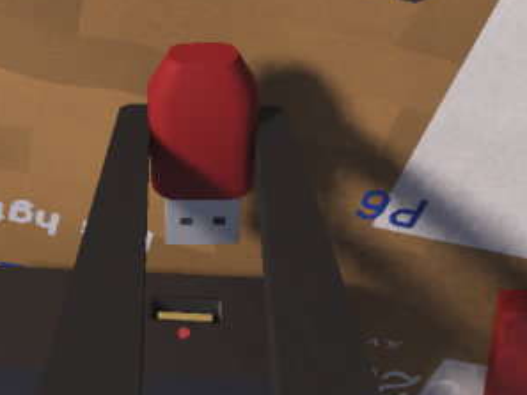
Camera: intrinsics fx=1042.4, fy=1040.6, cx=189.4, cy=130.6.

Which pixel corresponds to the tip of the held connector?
[202, 234]
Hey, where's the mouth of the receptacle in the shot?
[185, 309]
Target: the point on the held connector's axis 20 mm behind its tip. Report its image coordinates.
[202, 146]
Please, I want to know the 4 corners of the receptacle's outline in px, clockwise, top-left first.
[151, 296], [220, 299], [220, 322], [149, 319]
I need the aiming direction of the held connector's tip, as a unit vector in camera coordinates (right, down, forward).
[0.01, 0.74, 0.67]
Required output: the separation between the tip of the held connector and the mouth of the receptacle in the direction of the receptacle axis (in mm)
19.3 mm
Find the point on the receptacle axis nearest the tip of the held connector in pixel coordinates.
[187, 237]
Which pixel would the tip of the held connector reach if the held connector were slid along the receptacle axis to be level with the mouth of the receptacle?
[199, 306]
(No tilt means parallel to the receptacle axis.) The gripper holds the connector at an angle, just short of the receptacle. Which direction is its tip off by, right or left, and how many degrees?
Right, 2 degrees
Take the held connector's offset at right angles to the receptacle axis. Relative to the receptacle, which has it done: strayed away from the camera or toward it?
away
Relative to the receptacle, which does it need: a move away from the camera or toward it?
toward
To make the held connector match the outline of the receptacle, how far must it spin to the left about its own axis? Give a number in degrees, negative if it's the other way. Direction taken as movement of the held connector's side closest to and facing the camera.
3
